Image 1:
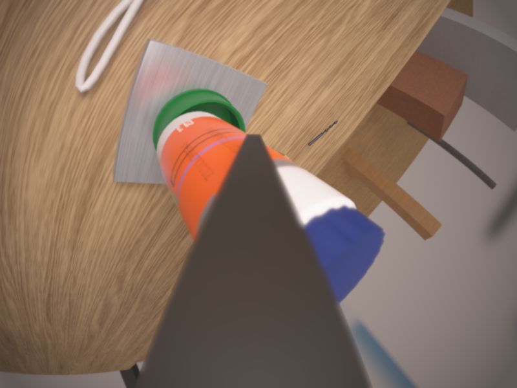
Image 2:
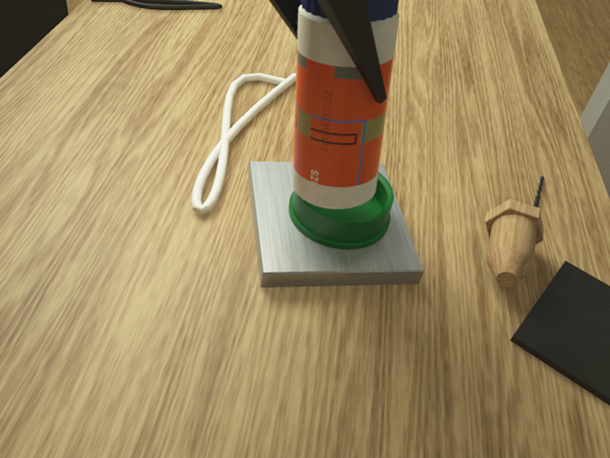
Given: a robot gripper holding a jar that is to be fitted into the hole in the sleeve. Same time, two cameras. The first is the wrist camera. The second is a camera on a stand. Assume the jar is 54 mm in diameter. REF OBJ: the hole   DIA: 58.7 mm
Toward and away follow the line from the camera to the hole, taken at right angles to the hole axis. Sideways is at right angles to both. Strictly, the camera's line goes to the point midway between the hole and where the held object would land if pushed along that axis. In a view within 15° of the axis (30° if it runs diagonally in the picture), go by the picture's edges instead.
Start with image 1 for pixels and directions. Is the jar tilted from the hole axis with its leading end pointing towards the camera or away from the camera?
away
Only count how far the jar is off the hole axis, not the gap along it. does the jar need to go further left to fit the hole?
no
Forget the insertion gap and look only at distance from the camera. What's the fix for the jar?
Move it away from the camera.
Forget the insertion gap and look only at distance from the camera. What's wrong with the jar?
Too close to the camera.
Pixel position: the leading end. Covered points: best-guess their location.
(194, 149)
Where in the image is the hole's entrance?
(205, 143)
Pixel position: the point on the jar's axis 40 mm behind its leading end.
(216, 174)
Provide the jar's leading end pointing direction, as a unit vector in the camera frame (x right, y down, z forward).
[-0.53, -0.50, 0.69]
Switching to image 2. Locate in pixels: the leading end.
(333, 187)
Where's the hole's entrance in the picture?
(344, 188)
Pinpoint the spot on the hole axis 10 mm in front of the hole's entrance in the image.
(347, 176)
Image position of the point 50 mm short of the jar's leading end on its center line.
(339, 116)
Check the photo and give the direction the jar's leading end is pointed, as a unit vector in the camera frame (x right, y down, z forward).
[-0.04, 0.81, 0.59]
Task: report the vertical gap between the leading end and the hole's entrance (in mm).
4 mm
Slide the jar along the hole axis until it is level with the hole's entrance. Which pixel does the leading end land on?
(332, 192)
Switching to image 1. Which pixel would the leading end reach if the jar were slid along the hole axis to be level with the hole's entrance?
(192, 146)
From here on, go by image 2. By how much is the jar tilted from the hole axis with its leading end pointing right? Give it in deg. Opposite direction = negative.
6
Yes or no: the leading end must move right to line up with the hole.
yes
